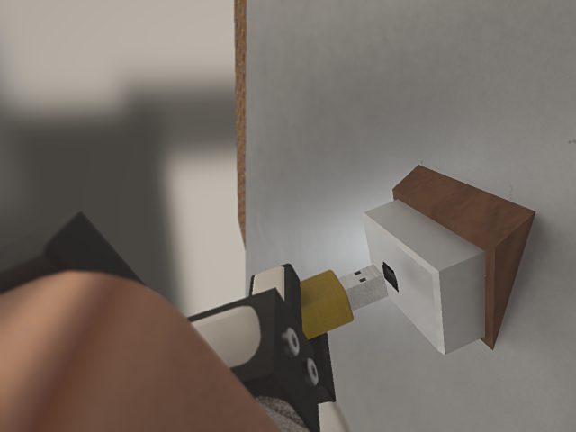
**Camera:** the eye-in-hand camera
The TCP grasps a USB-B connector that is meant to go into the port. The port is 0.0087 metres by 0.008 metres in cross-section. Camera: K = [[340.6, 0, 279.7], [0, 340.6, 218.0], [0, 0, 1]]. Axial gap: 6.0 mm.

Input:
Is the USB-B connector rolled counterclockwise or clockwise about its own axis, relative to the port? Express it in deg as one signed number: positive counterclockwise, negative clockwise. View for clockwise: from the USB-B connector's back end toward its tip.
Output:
-1
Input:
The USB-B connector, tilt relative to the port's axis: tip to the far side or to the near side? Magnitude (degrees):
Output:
Near side, 4 deg
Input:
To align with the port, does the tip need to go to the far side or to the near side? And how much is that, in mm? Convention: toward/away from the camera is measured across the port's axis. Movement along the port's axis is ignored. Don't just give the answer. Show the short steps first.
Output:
Tip at (380, 278), port at (389, 275)
Gap along the axis ≈ 6.0 mm
Pushed straight in, it lands at (398, 271)
Its miss has a component of 9.8 px to the near side
Scale that way ≈ 1.16 px/mm
Offset = 9.8 / 1.16 = 8.4 mm
Answer: Far side, 8.4 mm
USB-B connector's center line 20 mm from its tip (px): (317, 304)
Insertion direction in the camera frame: [0.93, -0.35, 0.12]
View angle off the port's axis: 70 deg
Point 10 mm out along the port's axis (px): (361, 287)
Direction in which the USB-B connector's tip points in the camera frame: [0.93, -0.36, 0.05]
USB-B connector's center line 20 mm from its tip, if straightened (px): (318, 304)
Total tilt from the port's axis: 4 deg
